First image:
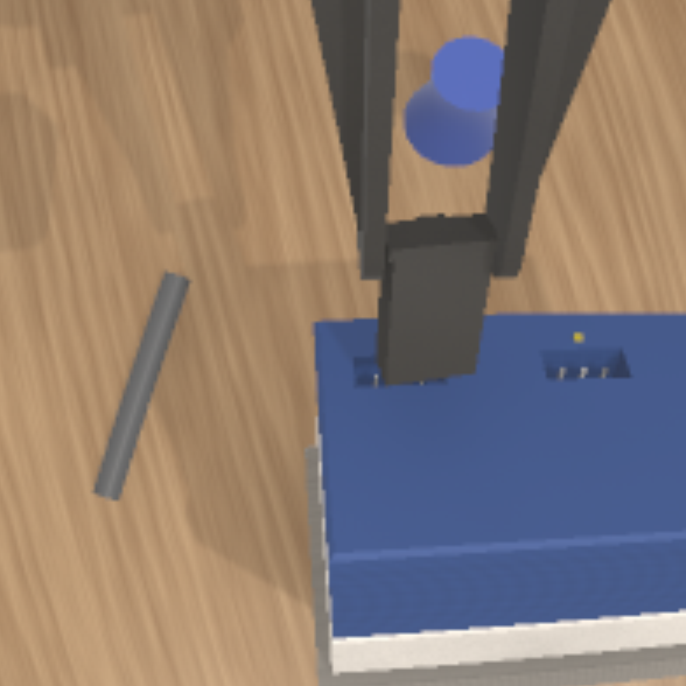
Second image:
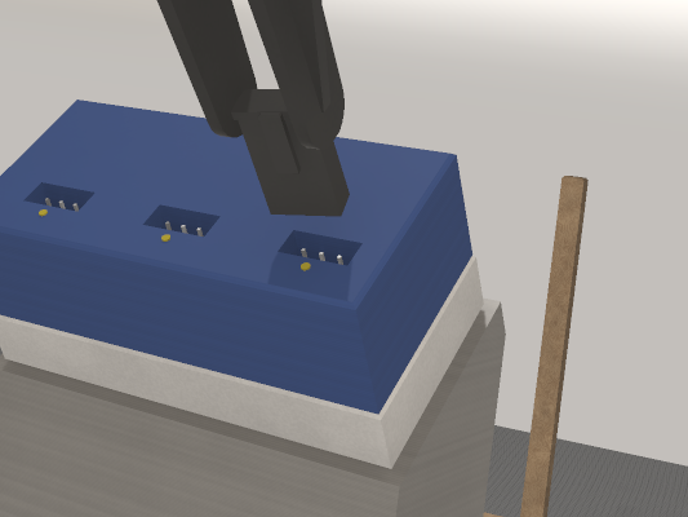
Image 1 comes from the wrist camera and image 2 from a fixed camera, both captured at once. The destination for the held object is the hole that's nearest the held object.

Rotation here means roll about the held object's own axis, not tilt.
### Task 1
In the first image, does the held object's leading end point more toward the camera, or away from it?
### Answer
Away

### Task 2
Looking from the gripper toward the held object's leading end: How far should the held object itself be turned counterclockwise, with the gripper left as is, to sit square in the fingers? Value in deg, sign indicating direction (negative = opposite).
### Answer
-9.6

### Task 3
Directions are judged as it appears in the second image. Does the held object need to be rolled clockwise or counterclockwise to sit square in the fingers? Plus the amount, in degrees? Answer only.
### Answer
9.6 degrees clockwise

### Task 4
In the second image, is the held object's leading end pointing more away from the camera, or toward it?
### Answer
Away

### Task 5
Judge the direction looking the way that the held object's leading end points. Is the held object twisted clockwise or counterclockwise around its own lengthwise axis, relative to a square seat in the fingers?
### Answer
Counterclockwise

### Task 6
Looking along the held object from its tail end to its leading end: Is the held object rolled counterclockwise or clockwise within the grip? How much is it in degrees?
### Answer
9.6 degrees counterclockwise
